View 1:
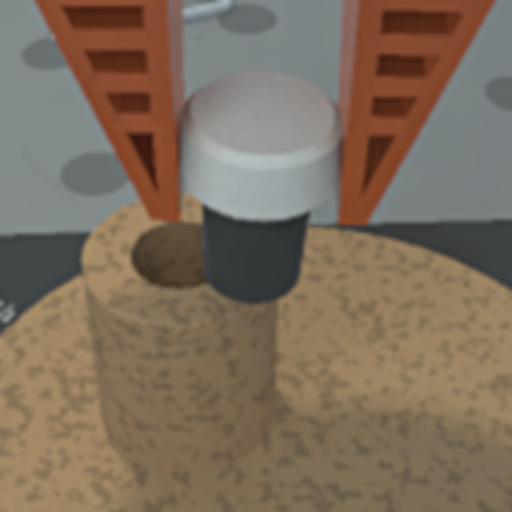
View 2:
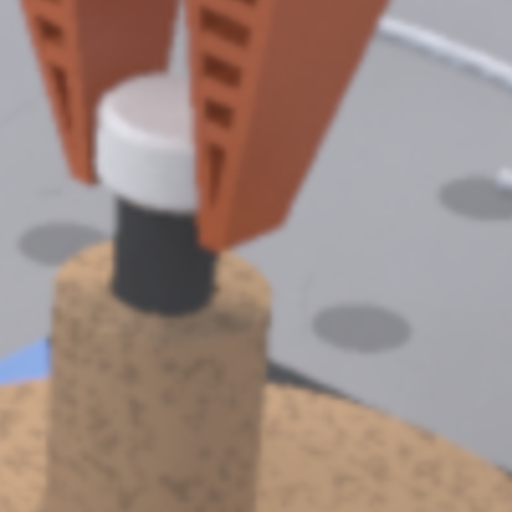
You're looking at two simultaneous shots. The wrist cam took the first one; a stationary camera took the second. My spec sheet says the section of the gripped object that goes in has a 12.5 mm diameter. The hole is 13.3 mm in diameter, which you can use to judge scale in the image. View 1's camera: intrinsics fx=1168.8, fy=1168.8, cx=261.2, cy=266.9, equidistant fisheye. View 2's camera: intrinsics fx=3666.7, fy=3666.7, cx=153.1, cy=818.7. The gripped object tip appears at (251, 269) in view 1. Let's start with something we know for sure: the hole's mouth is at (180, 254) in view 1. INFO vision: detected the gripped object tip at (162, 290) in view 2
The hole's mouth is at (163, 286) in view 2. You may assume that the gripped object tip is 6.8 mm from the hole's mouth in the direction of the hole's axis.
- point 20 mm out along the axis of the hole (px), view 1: (175, 130)
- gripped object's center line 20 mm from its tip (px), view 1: (261, 135)
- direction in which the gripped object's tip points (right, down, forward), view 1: [-0.06, 0.73, 0.68]
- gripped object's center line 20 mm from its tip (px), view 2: (177, 133)
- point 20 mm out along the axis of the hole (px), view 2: (173, 132)
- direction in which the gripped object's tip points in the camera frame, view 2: [-0.08, 0.78, 0.61]
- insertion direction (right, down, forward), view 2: [-0.05, 0.80, 0.59]
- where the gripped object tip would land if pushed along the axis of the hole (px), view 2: (159, 342)
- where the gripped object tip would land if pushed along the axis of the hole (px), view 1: (251, 309)

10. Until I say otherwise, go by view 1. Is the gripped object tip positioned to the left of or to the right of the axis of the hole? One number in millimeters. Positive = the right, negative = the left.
+8.9

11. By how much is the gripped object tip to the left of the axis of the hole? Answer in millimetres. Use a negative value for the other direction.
-8.9

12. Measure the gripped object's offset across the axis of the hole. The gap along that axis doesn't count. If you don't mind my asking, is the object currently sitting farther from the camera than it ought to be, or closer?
closer

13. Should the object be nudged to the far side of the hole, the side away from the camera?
Yes
